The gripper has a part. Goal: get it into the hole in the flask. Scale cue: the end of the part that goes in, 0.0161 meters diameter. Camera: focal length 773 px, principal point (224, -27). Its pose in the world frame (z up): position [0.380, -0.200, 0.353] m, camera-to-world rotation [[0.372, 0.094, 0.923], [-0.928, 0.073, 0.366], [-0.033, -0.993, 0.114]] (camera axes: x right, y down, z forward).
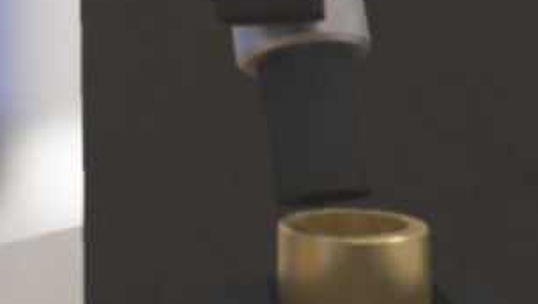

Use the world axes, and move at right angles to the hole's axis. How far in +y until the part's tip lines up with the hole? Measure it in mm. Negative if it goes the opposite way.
-4
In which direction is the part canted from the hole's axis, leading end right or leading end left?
Right
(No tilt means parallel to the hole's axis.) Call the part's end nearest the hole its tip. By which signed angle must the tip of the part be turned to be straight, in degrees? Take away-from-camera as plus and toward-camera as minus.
+17°
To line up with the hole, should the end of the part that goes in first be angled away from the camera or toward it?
away
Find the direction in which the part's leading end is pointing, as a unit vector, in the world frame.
[-0.25, -0.17, -0.95]
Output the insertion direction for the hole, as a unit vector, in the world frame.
[-0.01, 0.03, -1.00]
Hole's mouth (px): (352, 222)
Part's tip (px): (324, 198)
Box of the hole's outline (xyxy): [297, 212, 409, 235]
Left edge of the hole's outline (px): (297, 221)
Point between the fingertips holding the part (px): (302, 27)
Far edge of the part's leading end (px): (327, 204)
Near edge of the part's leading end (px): (321, 192)
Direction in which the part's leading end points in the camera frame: [0.10, 0.91, -0.41]
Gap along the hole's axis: 3 mm
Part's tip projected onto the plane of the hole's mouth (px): (324, 221)
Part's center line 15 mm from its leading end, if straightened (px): (323, 100)
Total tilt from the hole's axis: 18 deg
